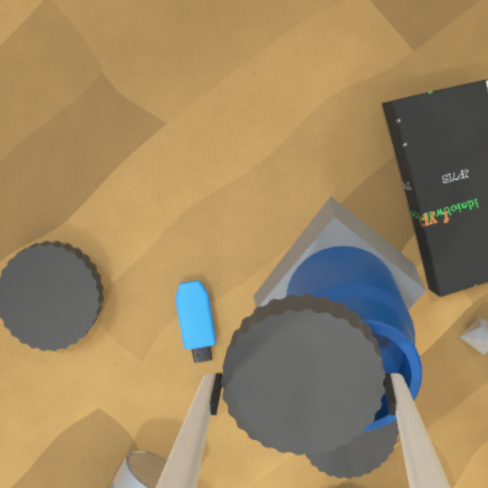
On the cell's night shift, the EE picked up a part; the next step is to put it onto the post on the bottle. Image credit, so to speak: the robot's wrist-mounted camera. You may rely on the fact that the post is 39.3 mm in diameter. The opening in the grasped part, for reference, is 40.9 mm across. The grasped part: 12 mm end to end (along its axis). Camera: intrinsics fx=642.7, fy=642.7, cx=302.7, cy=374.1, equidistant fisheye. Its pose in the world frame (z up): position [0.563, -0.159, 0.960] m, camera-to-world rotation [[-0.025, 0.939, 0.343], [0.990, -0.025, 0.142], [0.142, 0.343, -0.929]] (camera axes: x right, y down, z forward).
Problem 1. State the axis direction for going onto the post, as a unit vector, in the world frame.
[-0.15, 0.11, -0.98]
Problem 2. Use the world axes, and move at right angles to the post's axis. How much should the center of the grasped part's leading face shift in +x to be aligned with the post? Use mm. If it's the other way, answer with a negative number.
6.9
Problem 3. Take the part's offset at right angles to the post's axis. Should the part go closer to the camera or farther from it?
Farther
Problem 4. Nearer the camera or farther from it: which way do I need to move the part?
Farther from it.
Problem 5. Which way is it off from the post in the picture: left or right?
Left
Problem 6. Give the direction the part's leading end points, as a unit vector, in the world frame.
[-0.12, 0.14, -0.98]
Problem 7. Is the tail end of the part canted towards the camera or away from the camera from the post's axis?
towards
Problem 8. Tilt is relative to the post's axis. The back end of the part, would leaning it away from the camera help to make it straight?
Yes
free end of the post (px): (359, 379)
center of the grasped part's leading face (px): (303, 367)
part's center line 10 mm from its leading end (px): (303, 383)
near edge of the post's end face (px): (352, 323)
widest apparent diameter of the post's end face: 124 px
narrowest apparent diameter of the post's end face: 107 px
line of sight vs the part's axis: 26 degrees
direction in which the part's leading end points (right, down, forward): [0.00, -0.45, 0.89]
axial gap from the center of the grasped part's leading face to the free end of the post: 5.6 mm
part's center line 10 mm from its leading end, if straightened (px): (304, 384)
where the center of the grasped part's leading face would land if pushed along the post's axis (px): (302, 358)
